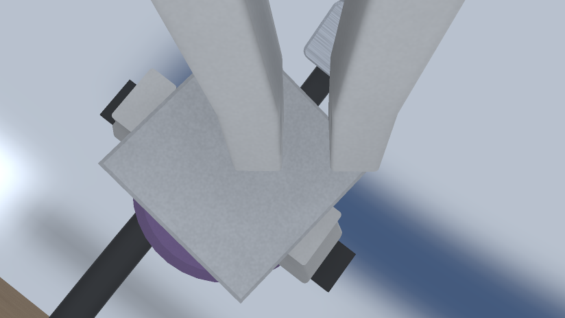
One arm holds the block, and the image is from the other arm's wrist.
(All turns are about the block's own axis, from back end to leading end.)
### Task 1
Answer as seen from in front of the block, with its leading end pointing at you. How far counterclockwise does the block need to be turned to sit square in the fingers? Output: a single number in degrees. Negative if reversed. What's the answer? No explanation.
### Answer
7.1
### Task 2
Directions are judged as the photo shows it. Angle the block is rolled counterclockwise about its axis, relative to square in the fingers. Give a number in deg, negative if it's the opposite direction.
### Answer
-7.1
